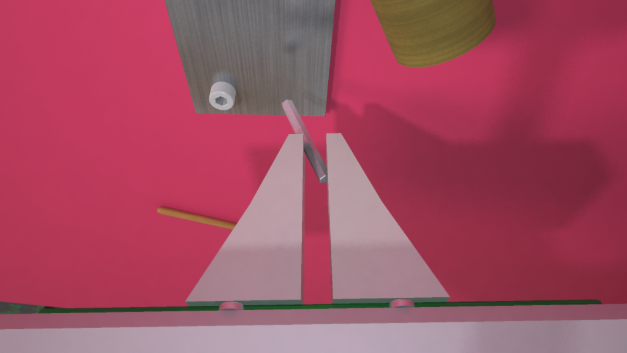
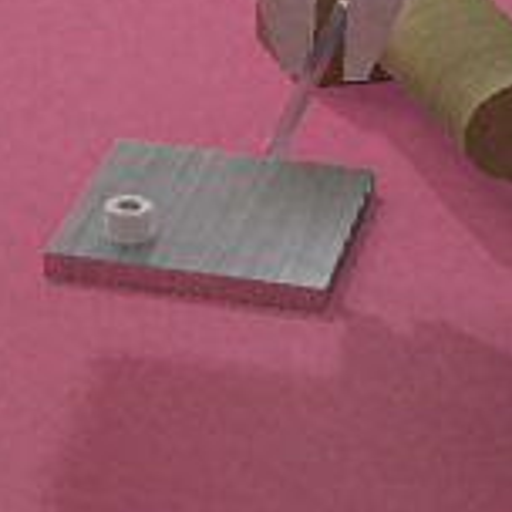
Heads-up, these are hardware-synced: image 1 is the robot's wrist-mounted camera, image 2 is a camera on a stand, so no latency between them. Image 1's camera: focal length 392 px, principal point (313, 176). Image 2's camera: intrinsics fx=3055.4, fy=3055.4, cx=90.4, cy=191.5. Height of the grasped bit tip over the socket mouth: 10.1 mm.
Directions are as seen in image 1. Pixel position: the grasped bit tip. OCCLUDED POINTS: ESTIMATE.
(286, 103)
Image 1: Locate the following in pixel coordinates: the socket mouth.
(221, 101)
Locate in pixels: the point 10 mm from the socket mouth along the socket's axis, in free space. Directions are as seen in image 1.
(217, 120)
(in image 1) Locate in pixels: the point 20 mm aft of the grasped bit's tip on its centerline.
(307, 143)
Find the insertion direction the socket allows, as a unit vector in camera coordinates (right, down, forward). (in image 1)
[-0.01, -0.80, 0.60]
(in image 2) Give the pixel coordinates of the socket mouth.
(129, 205)
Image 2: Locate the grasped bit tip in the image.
(271, 155)
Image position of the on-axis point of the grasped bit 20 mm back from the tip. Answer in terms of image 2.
(313, 71)
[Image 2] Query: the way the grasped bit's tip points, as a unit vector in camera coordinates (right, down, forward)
[-0.37, 0.79, 0.48]
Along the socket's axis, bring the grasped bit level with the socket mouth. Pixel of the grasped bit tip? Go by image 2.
(269, 202)
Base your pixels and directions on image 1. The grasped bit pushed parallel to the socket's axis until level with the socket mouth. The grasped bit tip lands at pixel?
(287, 84)
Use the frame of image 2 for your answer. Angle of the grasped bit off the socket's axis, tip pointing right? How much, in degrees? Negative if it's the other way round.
-21
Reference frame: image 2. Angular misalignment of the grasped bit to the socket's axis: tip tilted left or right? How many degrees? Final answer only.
21° left
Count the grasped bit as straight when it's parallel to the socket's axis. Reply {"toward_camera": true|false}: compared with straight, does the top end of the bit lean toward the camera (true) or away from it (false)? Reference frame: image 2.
{"toward_camera": true}
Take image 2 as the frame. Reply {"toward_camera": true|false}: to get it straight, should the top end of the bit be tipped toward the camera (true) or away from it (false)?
{"toward_camera": false}
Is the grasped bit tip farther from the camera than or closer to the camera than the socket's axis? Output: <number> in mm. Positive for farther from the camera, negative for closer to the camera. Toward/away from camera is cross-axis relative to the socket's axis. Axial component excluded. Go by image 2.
+4
